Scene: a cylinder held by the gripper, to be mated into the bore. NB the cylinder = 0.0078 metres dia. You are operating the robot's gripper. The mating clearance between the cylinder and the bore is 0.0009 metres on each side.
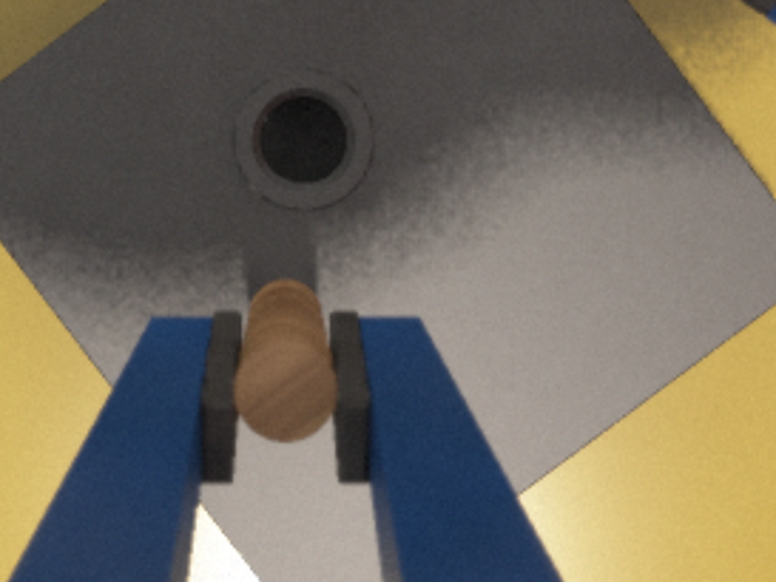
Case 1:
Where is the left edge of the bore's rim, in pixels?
[260, 140]
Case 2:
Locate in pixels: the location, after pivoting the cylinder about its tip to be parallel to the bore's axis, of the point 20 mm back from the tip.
[285, 341]
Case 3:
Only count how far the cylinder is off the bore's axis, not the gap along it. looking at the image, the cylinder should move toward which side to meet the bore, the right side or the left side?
the right side
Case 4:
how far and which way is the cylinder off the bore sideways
2 mm left
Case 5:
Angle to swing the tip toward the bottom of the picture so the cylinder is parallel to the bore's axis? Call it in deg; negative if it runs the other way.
0
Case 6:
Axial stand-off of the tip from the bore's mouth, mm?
Unclear when looking along the axis: probably 0 to 12 mm. A side view would settle it.
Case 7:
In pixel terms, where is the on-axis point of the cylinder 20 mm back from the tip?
[285, 342]
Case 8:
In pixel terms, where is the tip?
[285, 315]
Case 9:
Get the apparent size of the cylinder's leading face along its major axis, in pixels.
73
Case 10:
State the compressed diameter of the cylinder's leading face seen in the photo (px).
72
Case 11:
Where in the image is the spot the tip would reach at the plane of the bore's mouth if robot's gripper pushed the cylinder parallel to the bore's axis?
[285, 311]
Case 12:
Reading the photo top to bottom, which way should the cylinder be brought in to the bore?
Toward the top
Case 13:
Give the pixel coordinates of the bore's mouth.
[303, 140]
